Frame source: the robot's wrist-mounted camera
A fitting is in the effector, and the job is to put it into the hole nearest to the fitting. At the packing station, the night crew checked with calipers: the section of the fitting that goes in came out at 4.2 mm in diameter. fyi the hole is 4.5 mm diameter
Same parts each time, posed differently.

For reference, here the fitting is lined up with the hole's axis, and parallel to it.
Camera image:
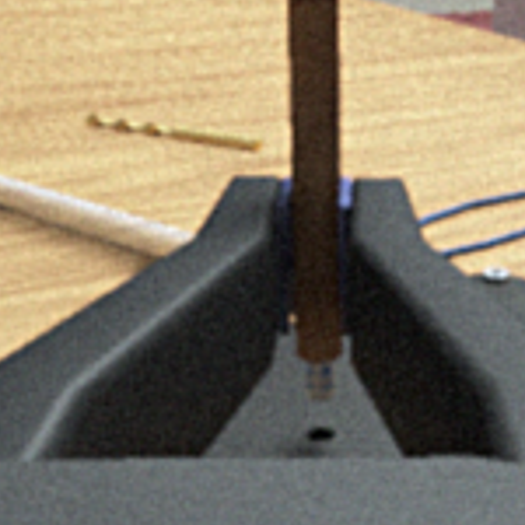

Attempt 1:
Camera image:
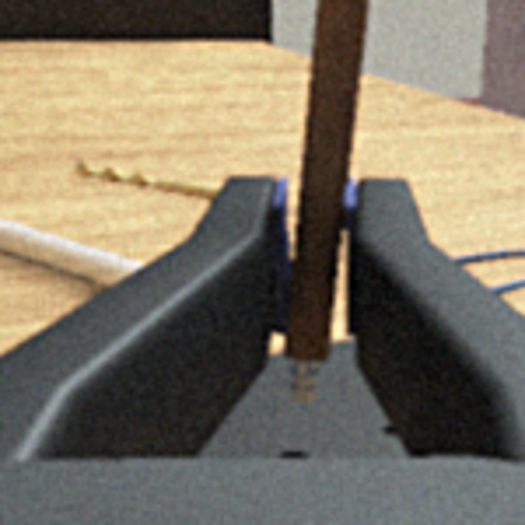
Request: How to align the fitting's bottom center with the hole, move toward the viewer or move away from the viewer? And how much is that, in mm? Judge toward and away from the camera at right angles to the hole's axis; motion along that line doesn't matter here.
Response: Away, 1 mm
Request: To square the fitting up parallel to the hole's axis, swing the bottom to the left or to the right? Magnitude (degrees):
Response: Right, 4°
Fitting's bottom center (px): (301, 396)

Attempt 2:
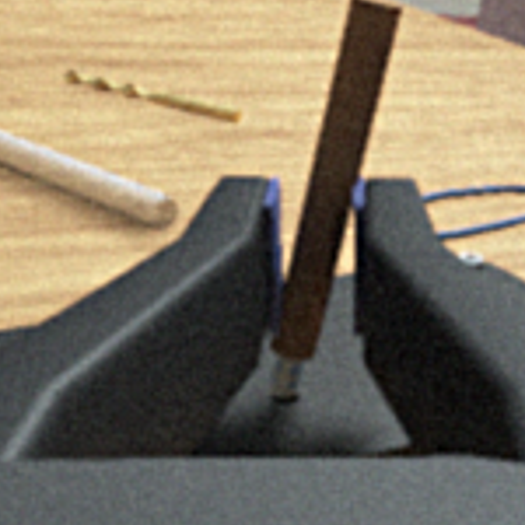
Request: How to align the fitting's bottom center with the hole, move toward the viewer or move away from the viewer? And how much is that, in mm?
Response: Away, 1 mm
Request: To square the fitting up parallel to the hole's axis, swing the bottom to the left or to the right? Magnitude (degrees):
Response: Right, 8°
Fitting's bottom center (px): (282, 390)

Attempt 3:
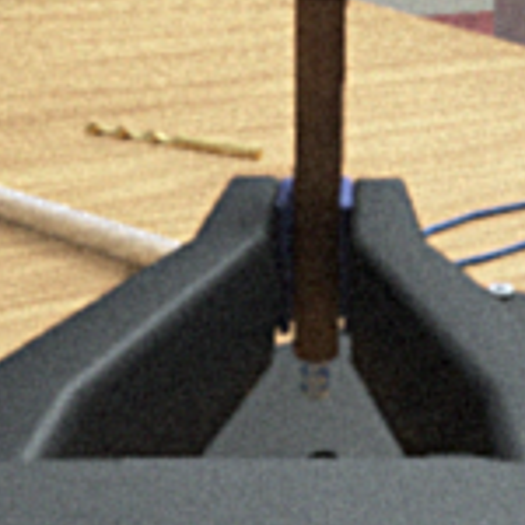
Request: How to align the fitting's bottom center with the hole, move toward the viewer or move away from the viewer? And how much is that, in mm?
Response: Toward, 4 mm
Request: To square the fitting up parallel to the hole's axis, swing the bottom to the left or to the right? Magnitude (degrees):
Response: Right, 2°
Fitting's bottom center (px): (315, 395)

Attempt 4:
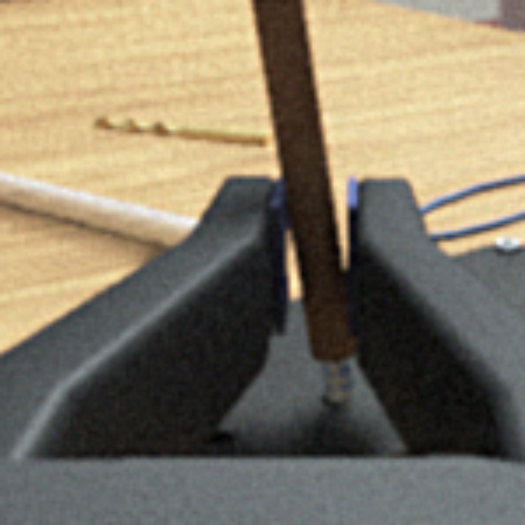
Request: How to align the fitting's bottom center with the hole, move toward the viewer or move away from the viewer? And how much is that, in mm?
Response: Away, 2 mm
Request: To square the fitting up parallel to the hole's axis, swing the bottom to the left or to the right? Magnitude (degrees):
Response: Left, 6°
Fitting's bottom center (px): (341, 396)

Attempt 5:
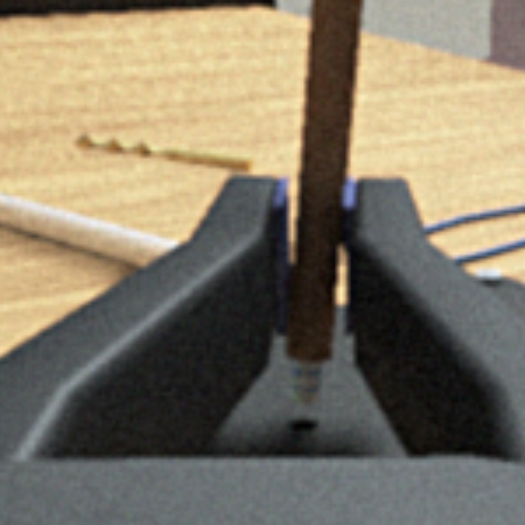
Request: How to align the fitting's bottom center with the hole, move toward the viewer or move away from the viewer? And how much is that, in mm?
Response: Toward, 3 mm
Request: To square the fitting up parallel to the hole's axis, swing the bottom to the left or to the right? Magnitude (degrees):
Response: Right, 5°
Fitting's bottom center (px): (305, 398)

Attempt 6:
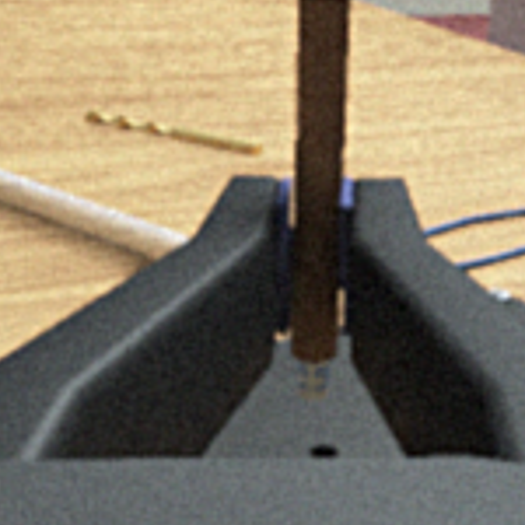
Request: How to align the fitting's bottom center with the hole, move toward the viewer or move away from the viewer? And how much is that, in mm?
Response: Away, 1 mm
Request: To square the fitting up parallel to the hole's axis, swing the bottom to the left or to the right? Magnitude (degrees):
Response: 0°
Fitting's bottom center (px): (313, 395)

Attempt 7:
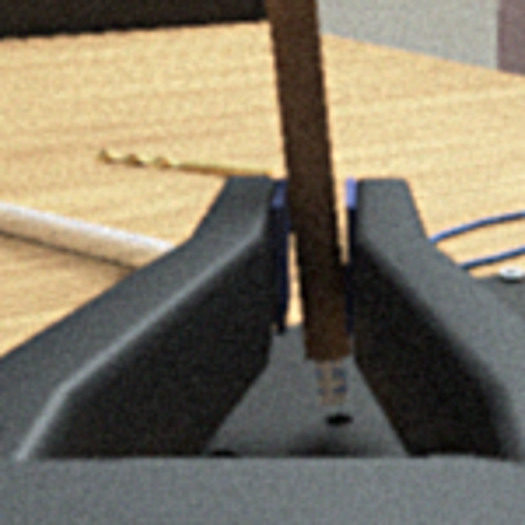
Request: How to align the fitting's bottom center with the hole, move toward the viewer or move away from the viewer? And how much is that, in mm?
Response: Away, 3 mm
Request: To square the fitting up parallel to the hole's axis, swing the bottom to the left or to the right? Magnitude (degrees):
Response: Left, 4°
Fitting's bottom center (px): (333, 401)
